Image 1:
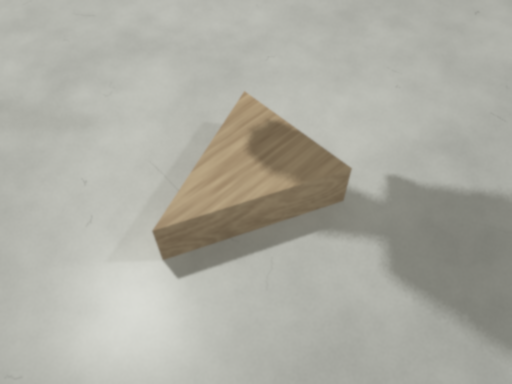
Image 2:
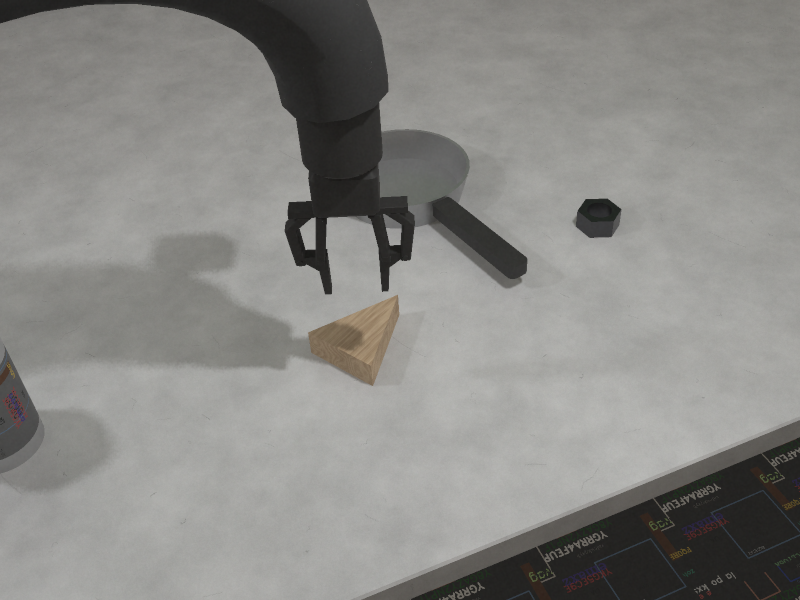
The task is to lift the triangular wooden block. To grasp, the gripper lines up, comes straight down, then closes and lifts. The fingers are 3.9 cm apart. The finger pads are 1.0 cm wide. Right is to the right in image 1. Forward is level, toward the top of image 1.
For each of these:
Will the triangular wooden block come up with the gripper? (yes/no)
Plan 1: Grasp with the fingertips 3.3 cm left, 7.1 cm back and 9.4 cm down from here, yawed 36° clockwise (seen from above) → yes
